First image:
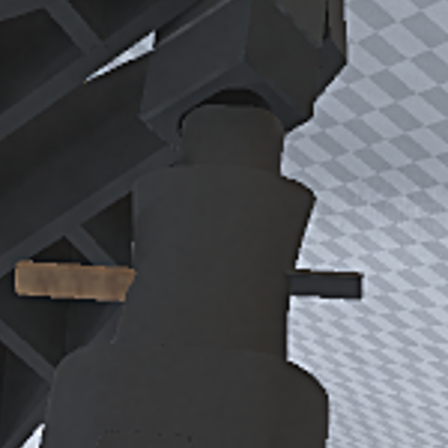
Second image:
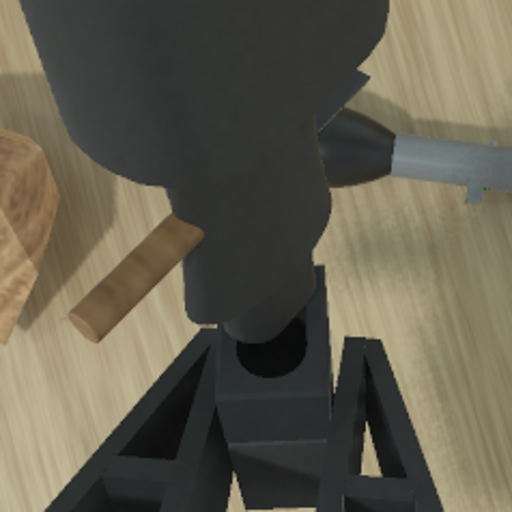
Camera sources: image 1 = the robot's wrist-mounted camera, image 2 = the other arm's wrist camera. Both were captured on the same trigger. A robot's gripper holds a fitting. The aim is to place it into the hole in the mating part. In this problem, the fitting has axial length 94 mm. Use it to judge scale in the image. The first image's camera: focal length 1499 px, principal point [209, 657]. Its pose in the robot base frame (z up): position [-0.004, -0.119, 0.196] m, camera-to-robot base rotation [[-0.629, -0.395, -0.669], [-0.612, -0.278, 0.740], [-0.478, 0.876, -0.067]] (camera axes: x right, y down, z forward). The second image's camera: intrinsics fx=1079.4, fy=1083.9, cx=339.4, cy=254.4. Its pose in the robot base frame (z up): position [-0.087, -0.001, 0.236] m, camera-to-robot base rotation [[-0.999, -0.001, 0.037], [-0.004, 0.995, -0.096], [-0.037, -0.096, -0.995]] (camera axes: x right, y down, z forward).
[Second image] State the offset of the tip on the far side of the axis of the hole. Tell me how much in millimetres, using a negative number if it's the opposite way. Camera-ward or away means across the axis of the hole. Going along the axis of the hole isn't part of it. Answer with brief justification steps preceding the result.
The second image: tip at [268, 301], hole at [271, 328]
The first image: tip at [233, 128], hole at [224, 121]
Let g be the gap along the axis, d the offset away from the second image's camera, and s the offset to the right in the second image
s ≈ 0.1 mm
In the second image it looks 2.3 mm out along the axis: 0.51 g + 0.86 d = 2.3
In the first image it looks 0.4 mm out along the axis: 0.72 g - 0.58 d + 0.38 s = 0.4
Solving: g = 1.8 mm, d = 1.6 mm
Final answer: 1.6
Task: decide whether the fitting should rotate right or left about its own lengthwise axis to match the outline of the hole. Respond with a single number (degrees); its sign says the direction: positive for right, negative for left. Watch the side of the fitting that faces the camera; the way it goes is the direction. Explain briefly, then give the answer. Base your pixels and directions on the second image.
Across its tip, its midline runs from [235, 337] to [300, 266]
Matched to the hole, that would run from [268, 346] to [269, 258]
So it's rolled about 39° left
Final answer: 39
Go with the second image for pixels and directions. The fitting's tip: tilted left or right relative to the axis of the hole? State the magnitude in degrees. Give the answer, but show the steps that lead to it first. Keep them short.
Tip at [268, 301]
30 mm back along its center line: [228, 49]
If it were straight, that would be at [228, 49]
The difference has a component of 0.0 px right
At about 15.85 px/mm, that's 0.0 / 15.85 = 0.0 mm
Its tail end leans asin(0.0 / 30) = 0° that way
Final answer: 0°
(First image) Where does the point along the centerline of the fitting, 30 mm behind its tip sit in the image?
[191, 401]
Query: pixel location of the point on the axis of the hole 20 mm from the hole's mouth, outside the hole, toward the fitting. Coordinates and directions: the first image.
[196, 295]
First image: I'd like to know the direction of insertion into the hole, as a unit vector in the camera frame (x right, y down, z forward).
[0.12, -0.90, 0.42]
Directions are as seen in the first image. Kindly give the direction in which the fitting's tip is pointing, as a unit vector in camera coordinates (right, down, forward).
[0.12, -0.90, 0.42]
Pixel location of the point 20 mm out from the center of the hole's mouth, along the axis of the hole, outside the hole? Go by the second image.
[248, 185]
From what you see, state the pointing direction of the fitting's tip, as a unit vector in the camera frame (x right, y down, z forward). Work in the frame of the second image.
[0.03, 0.56, 0.83]
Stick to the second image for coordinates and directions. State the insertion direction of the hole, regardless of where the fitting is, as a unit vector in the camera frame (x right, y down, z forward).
[0.03, 0.56, 0.83]
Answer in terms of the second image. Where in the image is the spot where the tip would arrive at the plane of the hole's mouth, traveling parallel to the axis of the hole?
[270, 312]
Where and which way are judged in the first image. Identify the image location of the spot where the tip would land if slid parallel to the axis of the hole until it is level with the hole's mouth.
[236, 113]
